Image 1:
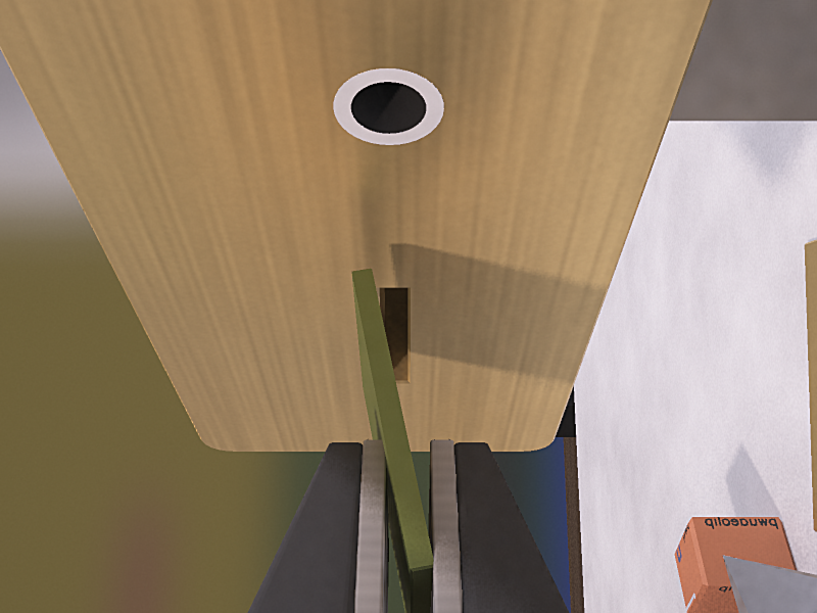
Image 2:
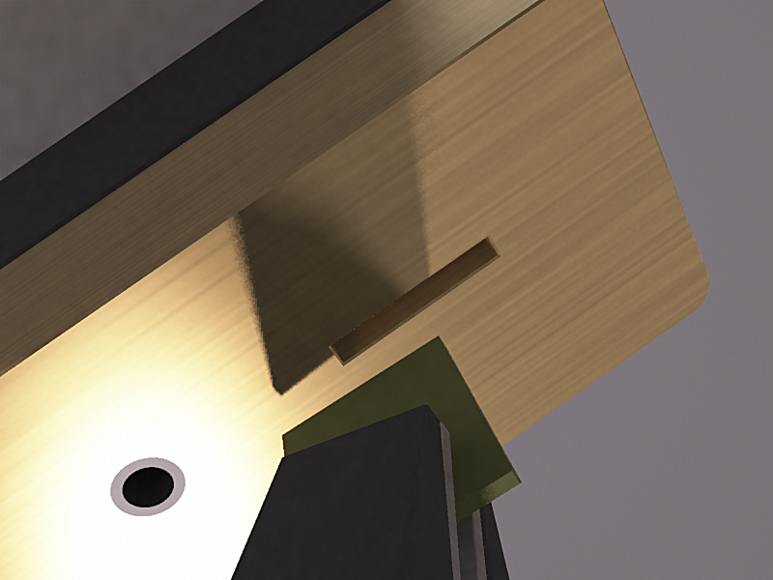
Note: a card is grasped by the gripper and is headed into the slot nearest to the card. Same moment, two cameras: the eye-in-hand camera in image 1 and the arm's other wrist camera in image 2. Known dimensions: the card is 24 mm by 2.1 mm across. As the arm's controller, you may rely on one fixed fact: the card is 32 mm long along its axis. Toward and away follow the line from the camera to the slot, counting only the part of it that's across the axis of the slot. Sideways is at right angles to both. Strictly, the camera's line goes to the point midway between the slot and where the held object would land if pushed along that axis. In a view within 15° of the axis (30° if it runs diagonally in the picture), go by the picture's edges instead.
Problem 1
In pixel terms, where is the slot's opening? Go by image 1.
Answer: [394, 339]
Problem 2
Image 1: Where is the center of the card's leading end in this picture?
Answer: [366, 332]
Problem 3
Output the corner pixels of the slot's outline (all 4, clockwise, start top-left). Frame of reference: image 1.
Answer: [379, 288], [408, 288], [408, 382], [384, 382]
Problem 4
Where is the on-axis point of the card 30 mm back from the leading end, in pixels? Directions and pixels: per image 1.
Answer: [417, 591]
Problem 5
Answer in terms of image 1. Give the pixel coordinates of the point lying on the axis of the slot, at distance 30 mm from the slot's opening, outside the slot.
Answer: [392, 576]
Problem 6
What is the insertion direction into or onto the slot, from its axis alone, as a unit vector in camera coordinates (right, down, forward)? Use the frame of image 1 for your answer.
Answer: [0.00, -0.86, 0.50]
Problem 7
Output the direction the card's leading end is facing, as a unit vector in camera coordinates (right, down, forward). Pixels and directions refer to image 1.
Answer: [-0.19, -0.81, 0.56]
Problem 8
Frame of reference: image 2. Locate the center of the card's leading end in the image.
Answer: [363, 390]
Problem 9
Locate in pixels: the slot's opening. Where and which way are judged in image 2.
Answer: [415, 300]
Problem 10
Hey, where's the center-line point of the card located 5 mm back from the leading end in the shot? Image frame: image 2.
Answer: [369, 408]
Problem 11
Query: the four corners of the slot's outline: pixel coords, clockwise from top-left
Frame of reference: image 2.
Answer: [331, 347], [488, 237], [498, 255], [344, 363]
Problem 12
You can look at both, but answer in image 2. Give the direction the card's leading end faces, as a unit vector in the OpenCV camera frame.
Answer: [-0.16, -0.34, 0.92]
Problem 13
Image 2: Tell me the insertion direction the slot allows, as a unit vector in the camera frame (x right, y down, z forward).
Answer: [-0.32, -0.44, 0.84]
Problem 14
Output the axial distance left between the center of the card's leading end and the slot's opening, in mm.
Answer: 5.6 mm
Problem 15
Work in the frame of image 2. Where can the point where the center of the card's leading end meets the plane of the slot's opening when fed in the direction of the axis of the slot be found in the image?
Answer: [351, 368]
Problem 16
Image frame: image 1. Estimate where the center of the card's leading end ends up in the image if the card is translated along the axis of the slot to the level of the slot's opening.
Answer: [367, 290]
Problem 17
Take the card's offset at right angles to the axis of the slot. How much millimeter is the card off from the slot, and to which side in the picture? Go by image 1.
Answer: 3.4 mm to the left
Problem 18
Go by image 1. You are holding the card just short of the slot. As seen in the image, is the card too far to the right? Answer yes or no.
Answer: No
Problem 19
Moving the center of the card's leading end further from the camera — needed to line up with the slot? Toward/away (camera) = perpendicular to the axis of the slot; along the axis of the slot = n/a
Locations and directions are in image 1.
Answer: Yes
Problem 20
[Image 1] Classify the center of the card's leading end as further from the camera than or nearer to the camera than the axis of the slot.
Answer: Nearer
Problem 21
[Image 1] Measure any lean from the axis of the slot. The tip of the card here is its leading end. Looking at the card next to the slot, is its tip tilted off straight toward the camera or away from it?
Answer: Its tip is tilted off away from the camera.
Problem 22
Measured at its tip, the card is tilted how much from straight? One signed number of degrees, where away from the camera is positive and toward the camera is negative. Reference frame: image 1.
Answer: +5°
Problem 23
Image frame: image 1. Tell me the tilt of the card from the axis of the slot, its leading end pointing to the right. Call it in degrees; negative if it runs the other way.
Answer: -11
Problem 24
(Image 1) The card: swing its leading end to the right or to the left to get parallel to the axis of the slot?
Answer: Right
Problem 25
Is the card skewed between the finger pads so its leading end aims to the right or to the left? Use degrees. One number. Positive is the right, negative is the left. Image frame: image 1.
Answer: -11
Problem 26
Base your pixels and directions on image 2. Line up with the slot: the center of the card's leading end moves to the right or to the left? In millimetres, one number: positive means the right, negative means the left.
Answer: 12.2
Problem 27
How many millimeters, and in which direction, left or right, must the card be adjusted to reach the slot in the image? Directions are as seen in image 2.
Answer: 12.2 mm, right
